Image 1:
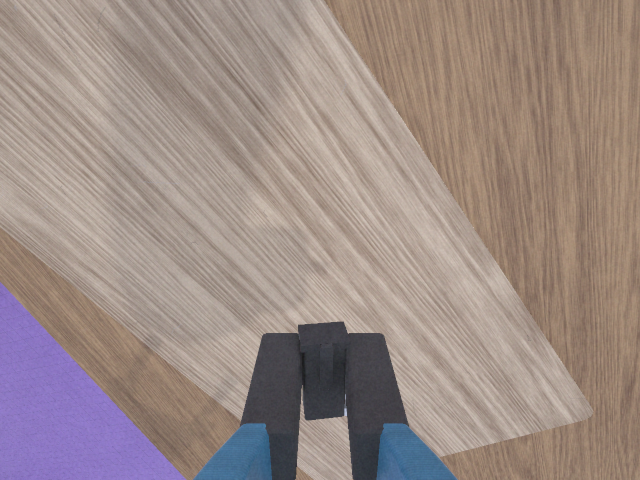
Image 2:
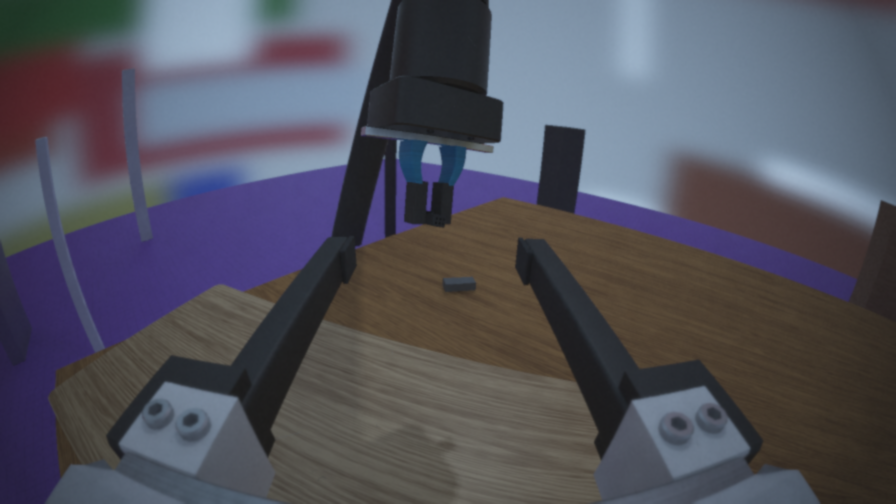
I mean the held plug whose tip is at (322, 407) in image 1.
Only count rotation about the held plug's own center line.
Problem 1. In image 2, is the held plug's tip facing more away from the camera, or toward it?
Toward
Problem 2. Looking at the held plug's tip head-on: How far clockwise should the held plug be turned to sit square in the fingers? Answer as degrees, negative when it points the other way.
-7.8
